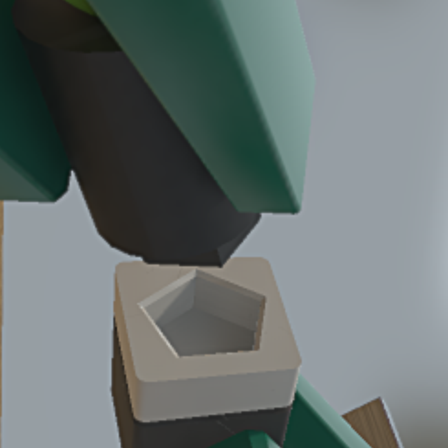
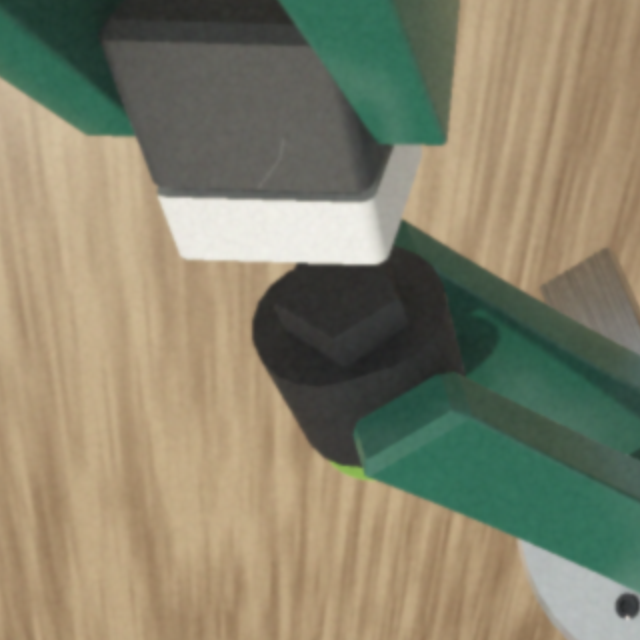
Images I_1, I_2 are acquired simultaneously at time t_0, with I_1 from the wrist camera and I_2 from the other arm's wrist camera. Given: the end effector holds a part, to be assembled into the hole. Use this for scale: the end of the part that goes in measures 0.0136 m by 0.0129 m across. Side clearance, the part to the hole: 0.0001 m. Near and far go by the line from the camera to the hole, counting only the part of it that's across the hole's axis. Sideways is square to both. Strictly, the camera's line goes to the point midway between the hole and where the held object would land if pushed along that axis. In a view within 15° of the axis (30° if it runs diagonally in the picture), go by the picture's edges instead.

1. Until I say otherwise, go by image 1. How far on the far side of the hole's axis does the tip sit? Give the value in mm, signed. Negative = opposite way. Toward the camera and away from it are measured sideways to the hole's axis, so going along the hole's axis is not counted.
-0.5

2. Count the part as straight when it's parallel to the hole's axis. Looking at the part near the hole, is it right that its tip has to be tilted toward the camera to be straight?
Yes

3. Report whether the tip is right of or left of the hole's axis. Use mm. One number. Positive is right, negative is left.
-2.2

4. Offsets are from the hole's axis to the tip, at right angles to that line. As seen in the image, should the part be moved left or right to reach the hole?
Right

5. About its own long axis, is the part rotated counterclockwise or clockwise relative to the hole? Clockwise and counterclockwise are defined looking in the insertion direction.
clockwise

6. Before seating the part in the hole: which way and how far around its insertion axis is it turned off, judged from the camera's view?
clockwise 24°

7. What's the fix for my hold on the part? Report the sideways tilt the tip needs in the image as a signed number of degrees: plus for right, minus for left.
-16°

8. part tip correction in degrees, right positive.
-16
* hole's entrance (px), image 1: [207, 314]
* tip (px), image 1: [197, 231]
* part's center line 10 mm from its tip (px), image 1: [176, 159]
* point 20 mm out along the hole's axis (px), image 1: [223, 185]
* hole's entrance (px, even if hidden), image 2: [308, 199]
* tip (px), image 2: [338, 284]
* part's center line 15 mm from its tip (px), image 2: [364, 349]
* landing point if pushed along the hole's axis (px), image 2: [313, 186]
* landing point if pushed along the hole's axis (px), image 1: [188, 315]
